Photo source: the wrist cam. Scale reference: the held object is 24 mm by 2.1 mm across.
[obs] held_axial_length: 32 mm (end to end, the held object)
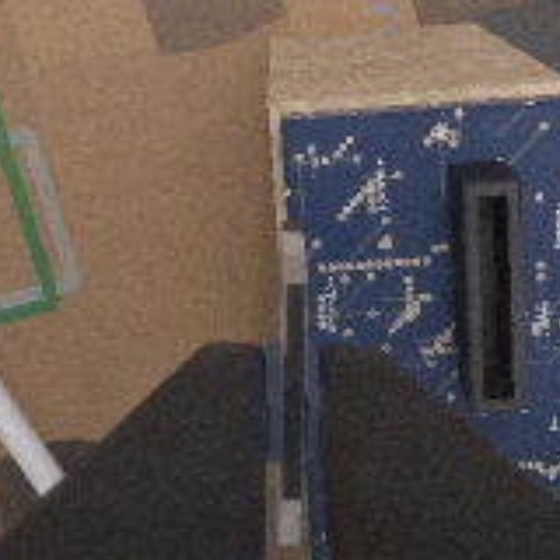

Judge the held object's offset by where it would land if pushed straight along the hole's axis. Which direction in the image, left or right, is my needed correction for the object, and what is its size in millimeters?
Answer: Right, 23.5 mm
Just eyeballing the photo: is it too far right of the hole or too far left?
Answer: It's too far left.
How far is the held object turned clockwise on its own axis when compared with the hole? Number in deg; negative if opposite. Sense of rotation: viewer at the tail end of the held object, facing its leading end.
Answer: 5
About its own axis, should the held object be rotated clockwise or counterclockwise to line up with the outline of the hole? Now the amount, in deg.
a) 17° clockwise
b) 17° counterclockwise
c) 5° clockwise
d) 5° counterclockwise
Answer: d
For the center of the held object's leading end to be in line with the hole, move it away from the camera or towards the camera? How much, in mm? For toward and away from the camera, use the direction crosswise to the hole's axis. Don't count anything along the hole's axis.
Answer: away, 8.5 mm
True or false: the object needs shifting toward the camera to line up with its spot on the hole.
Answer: False
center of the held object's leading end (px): (289, 328)
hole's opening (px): (495, 300)
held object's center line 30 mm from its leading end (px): (292, 409)
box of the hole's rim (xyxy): [476, 194, 514, 401]
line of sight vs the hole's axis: 18°
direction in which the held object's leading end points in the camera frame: [-0.01, -0.21, 0.98]
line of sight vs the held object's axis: 14°
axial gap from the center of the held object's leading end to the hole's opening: 14.7 mm
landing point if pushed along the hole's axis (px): (287, 291)
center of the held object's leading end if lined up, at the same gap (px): (516, 336)
